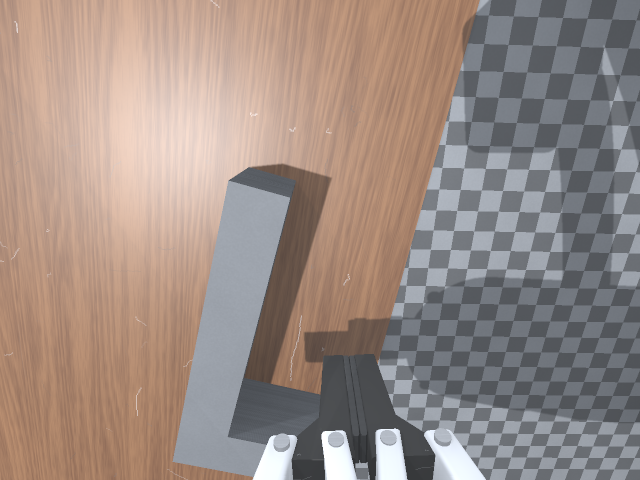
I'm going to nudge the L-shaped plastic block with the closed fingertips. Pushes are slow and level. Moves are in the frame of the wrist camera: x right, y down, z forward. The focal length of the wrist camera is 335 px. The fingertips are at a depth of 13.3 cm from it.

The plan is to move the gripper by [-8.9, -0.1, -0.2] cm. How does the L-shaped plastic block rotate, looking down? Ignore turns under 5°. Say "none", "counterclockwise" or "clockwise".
counterclockwise

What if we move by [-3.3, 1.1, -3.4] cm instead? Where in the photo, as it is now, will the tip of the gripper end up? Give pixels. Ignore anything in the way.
[246, 448]
